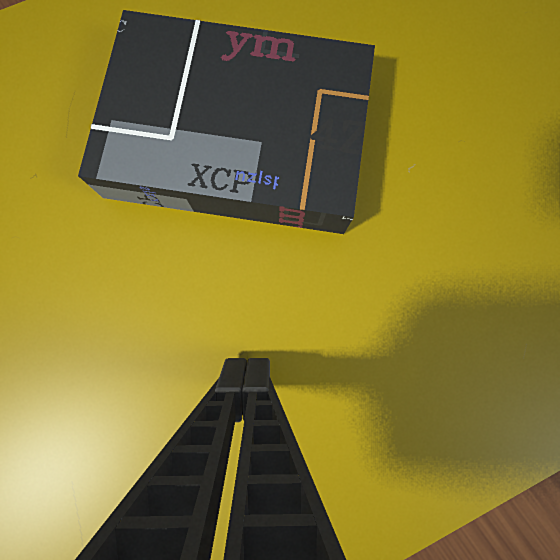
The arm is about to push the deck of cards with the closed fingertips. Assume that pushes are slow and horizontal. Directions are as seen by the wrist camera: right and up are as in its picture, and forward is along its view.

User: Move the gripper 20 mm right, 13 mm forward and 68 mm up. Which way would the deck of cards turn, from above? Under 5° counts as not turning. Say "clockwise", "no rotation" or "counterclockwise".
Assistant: counterclockwise

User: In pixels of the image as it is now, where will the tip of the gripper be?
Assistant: (302, 184)

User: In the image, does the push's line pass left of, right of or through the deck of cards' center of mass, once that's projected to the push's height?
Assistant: Right of it
